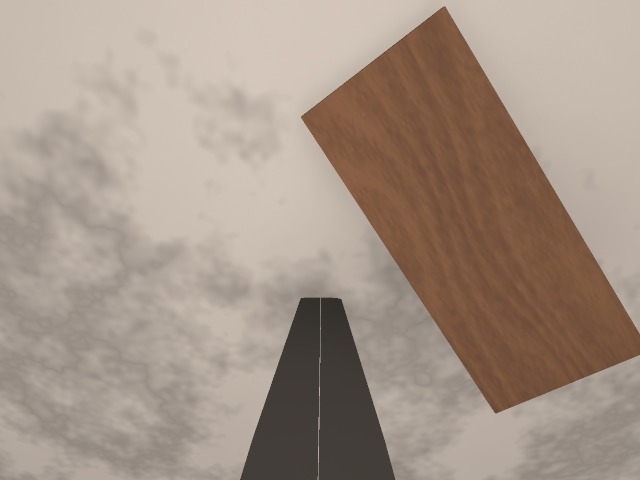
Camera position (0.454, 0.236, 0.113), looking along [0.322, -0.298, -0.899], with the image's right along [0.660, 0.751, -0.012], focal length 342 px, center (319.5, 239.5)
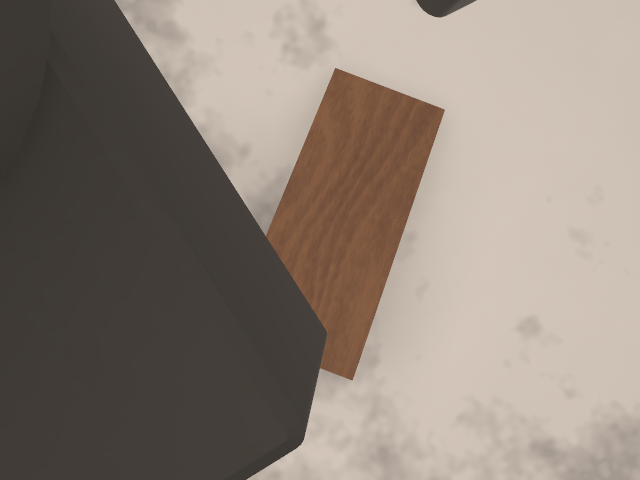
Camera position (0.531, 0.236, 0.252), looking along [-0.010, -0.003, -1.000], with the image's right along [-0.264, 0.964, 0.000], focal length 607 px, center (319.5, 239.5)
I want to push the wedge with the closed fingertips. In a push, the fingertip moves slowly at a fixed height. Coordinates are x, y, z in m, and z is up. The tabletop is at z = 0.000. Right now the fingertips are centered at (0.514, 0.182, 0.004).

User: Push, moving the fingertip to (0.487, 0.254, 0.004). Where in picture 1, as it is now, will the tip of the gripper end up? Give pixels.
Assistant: (443, 119)

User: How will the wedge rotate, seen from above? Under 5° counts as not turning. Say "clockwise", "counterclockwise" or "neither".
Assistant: clockwise
